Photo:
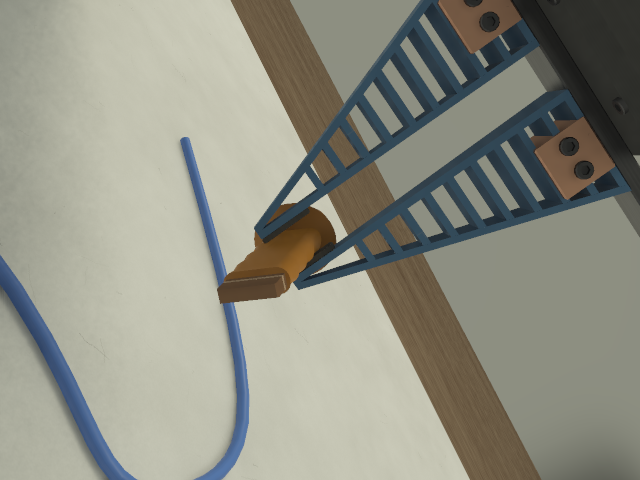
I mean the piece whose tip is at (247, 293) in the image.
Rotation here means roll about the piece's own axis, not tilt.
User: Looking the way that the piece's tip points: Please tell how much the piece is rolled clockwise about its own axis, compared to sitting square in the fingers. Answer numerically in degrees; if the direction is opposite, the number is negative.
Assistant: -25

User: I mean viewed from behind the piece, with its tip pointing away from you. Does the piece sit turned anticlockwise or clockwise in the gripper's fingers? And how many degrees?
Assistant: anticlockwise, 25 degrees

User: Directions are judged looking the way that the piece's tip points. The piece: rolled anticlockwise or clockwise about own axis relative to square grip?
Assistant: anticlockwise
